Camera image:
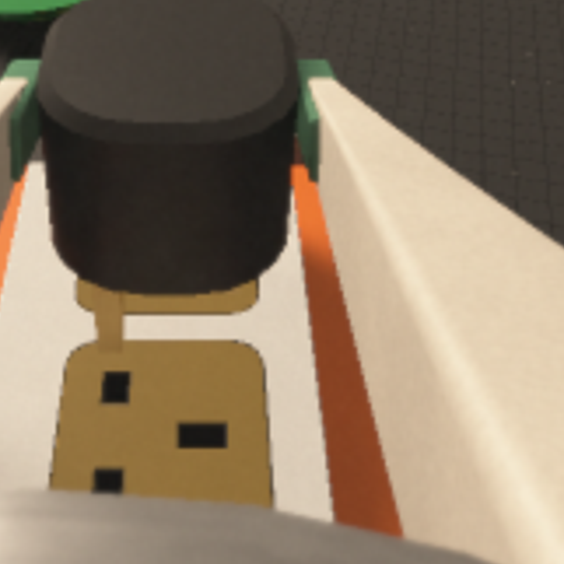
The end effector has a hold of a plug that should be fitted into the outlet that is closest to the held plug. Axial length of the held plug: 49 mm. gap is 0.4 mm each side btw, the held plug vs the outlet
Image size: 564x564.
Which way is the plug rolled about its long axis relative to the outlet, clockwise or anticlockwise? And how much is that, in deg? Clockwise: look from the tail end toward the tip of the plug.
0°

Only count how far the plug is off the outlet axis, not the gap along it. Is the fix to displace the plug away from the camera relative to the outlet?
No

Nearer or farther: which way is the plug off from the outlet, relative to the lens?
Farther

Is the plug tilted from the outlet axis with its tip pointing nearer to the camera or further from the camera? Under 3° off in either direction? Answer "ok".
ok

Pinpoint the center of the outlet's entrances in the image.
(162, 435)

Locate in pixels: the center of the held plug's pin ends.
(171, 287)

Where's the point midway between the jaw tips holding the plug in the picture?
(170, 86)

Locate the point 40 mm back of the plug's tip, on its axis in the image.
(169, 95)

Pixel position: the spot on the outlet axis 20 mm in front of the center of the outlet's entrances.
(160, 364)

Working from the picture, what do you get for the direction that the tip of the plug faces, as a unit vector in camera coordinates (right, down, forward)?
[0.00, 0.84, 0.55]

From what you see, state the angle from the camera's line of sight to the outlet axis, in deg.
36°

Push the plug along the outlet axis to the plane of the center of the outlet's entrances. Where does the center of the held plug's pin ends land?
(174, 425)
